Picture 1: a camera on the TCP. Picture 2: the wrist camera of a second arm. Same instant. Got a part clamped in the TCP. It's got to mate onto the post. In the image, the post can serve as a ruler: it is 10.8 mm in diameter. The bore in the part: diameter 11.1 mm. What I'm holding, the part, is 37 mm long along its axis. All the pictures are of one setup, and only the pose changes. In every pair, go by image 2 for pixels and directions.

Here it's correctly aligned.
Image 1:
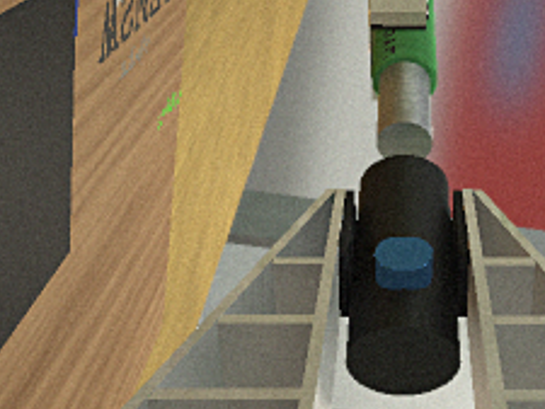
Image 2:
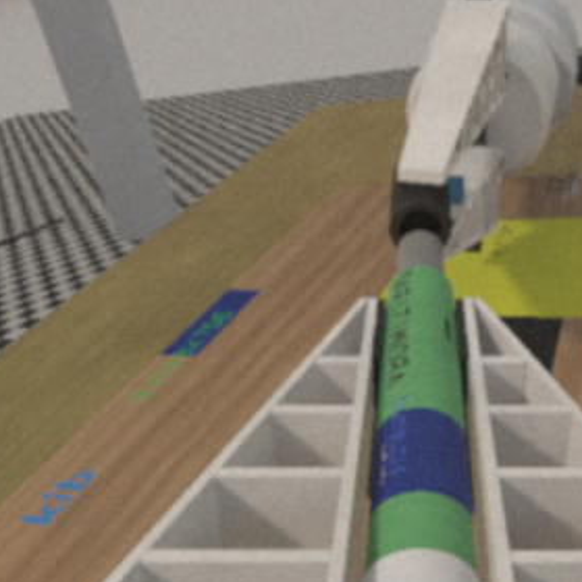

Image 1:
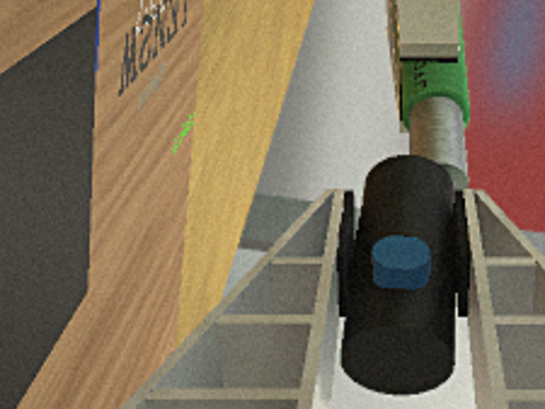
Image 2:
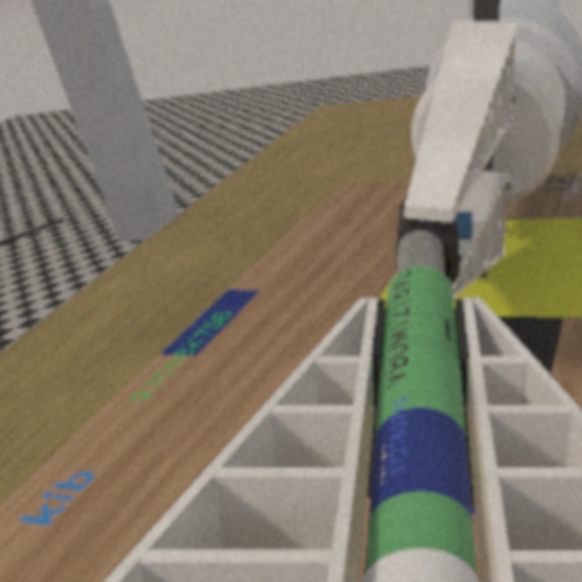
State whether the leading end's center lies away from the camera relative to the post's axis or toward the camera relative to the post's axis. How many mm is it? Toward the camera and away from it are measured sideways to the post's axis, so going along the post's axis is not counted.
5.6 mm away
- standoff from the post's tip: 2.7 mm

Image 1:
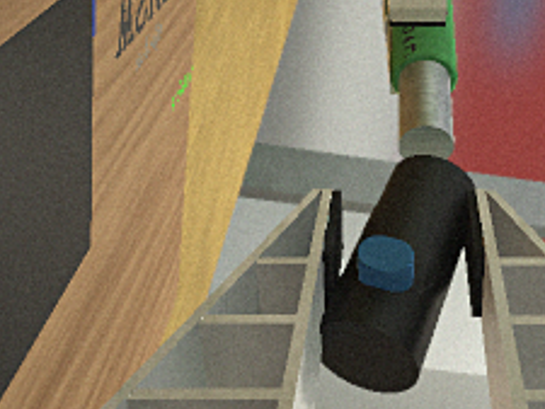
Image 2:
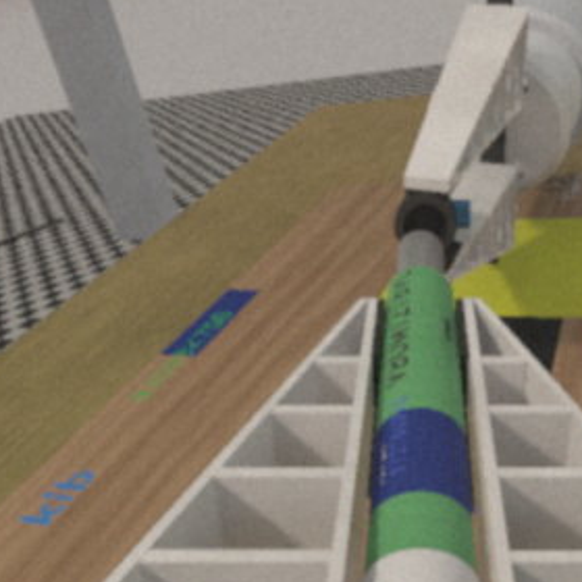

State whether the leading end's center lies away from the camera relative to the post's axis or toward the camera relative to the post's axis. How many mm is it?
1.3 mm toward
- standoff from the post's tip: 11.8 mm

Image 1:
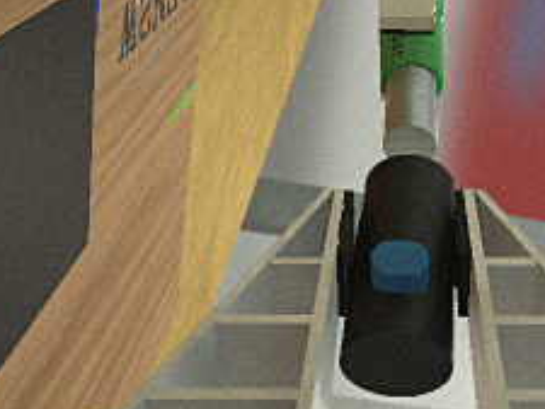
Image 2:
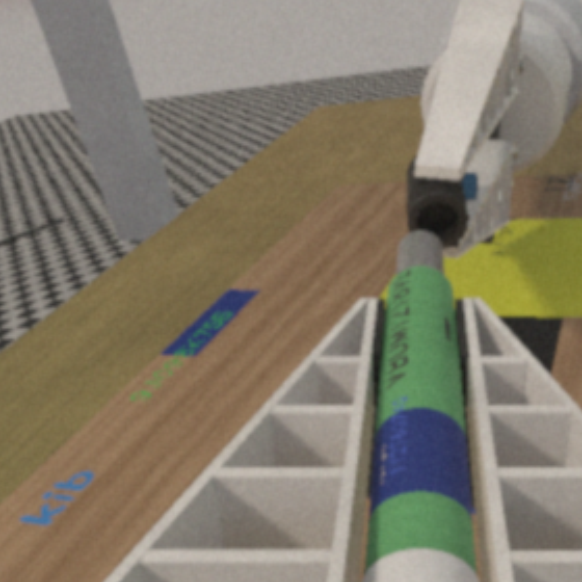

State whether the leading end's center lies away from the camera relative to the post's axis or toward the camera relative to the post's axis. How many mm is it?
0.2 mm toward
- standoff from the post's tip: 16.1 mm
